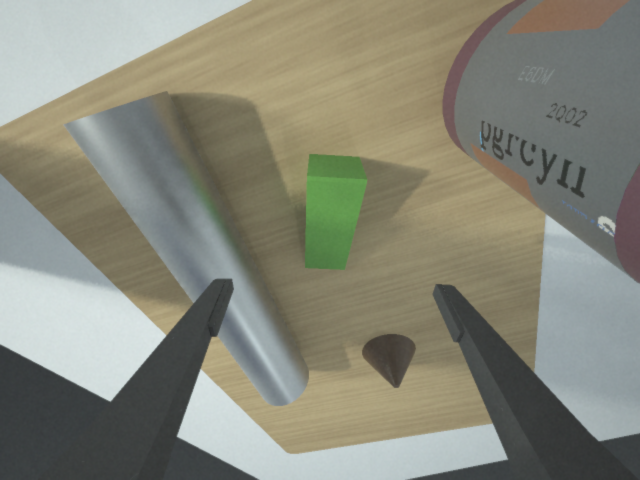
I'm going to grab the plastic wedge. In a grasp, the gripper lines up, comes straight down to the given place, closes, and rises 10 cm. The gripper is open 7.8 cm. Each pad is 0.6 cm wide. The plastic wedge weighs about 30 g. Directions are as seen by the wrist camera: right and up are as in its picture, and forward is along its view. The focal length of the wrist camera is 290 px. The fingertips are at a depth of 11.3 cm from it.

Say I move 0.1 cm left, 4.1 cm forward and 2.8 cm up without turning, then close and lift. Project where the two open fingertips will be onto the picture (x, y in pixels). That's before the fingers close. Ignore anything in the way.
(255, 218) and (402, 222)

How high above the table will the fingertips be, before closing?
1.6 cm

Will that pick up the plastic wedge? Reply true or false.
true

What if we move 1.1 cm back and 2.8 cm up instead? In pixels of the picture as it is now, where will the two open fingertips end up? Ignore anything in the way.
(224, 206) and (445, 213)

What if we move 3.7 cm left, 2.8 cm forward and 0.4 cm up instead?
(174, 265) and (335, 270)
